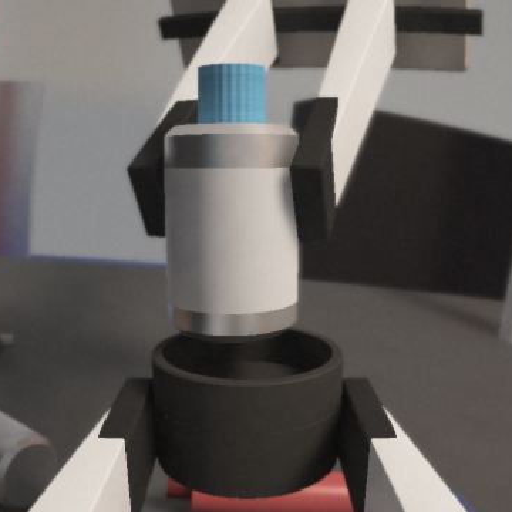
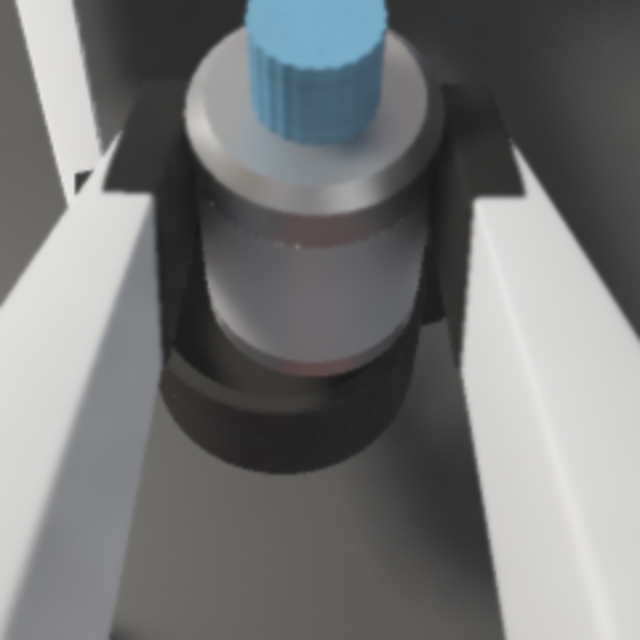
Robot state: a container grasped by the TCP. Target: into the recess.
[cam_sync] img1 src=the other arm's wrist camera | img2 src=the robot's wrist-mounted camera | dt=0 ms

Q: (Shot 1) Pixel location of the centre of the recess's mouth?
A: (247, 349)

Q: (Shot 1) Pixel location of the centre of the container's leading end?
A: (232, 326)

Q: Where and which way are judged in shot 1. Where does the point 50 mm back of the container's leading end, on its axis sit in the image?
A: (231, 86)

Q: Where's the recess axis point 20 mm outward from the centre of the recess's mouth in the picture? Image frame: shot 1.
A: (247, 253)

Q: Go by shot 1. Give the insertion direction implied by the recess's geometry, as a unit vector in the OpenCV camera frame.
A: [0.00, 0.95, 0.30]

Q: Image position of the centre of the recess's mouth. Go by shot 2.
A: (281, 279)

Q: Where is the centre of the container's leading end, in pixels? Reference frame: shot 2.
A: (312, 290)

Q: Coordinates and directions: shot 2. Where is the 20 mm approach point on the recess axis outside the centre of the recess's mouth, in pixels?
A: (278, 200)

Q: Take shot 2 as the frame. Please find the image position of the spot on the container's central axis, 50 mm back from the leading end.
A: (316, 42)

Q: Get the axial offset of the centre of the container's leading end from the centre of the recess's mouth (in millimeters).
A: 4 mm

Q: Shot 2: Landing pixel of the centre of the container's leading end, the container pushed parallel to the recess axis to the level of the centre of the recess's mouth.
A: (312, 303)

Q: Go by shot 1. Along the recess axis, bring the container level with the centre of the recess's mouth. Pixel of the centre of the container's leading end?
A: (232, 342)

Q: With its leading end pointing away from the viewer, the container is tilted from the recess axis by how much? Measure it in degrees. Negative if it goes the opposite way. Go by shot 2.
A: 0

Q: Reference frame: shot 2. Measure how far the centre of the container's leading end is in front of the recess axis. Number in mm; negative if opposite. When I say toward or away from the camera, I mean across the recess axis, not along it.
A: 4

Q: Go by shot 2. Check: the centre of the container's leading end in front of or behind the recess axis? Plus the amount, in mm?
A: In front, 4 mm

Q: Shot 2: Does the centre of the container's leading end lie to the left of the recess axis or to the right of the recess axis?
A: Right

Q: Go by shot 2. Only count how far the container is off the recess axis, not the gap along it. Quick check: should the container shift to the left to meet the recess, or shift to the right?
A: It should shift to the left.
